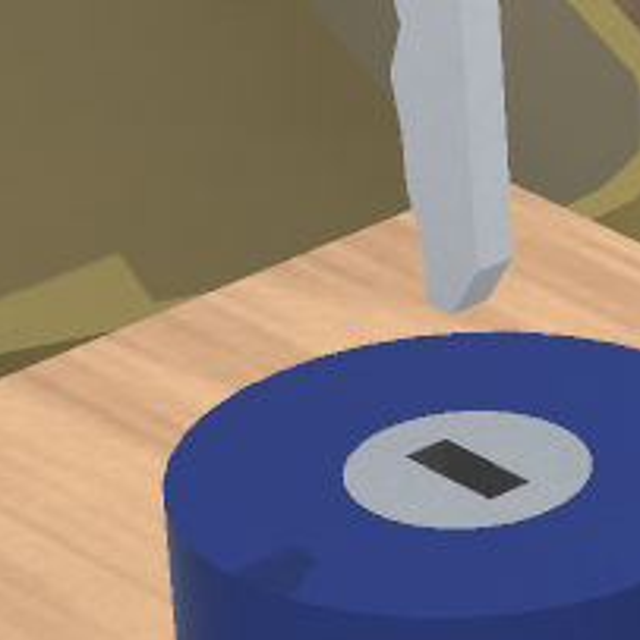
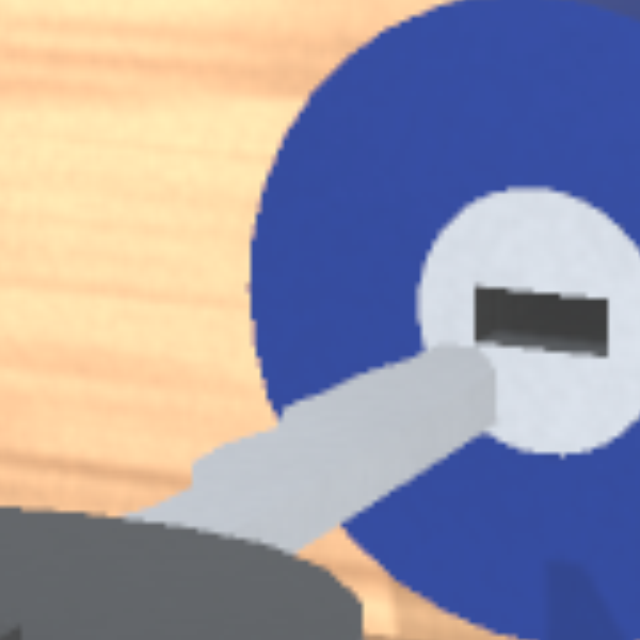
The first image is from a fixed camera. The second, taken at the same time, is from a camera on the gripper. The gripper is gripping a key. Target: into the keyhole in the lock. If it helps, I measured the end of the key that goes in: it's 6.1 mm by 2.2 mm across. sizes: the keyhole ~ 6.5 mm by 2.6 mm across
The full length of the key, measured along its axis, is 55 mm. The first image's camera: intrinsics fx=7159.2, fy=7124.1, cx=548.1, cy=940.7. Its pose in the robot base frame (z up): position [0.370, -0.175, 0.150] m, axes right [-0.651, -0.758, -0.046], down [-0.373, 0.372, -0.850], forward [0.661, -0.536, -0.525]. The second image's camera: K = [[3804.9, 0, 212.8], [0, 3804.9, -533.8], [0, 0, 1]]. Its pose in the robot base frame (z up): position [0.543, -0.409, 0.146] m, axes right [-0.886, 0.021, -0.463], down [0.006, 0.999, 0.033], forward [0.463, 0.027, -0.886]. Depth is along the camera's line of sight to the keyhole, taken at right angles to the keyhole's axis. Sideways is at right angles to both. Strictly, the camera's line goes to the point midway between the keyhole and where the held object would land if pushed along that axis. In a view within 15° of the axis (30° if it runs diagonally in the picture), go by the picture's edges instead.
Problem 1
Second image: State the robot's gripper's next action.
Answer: It's lined up and straight, so slide it straight in.
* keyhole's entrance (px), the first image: (467, 469)
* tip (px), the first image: (457, 301)
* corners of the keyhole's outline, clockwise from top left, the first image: (403, 456), (445, 438), (531, 482), (489, 500)
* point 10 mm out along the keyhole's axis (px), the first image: (456, 284)
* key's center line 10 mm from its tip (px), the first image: (445, 111)
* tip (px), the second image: (459, 371)
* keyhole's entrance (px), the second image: (540, 321)
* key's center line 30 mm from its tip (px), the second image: (120, 575)
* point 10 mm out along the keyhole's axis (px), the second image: (450, 375)
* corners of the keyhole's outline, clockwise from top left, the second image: (474, 285), (607, 299), (608, 357), (475, 342)
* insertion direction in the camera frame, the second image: [0.46, -0.03, 0.89]
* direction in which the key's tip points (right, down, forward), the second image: [0.47, -0.04, 0.88]
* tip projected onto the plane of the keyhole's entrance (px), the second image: (541, 321)
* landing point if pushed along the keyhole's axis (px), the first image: (467, 470)
